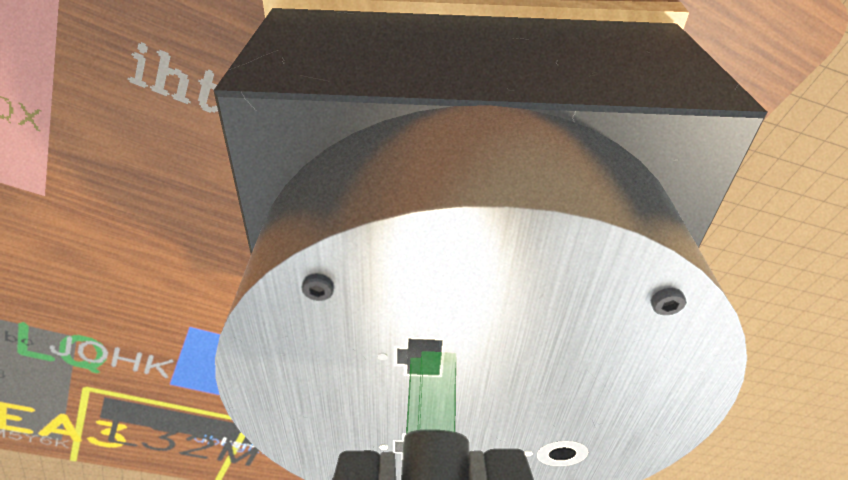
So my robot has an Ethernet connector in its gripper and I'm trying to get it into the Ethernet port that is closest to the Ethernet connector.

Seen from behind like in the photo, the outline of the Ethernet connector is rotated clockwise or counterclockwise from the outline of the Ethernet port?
counterclockwise
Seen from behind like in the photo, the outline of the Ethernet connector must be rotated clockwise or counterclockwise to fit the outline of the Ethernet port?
clockwise
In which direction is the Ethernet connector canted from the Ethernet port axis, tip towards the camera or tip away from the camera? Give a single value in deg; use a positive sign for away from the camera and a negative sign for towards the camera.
-15
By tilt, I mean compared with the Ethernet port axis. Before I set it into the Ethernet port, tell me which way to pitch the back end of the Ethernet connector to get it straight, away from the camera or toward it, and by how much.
Toward the camera by 15°
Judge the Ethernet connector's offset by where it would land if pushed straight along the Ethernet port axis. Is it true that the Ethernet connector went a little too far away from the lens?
No
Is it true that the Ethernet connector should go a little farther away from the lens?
Yes
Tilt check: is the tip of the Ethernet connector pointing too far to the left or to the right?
right
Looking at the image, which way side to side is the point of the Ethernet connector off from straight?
Right
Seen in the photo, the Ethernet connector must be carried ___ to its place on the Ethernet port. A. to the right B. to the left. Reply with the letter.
B
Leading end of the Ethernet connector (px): (438, 362)
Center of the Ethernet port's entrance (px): (424, 357)
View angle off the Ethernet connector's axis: 69°
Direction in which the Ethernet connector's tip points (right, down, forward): [0.06, -0.83, 0.56]
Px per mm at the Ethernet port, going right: 4.9
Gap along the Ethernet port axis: 3 mm
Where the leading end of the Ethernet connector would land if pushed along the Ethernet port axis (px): (438, 351)
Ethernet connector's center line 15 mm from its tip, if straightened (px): (439, 433)
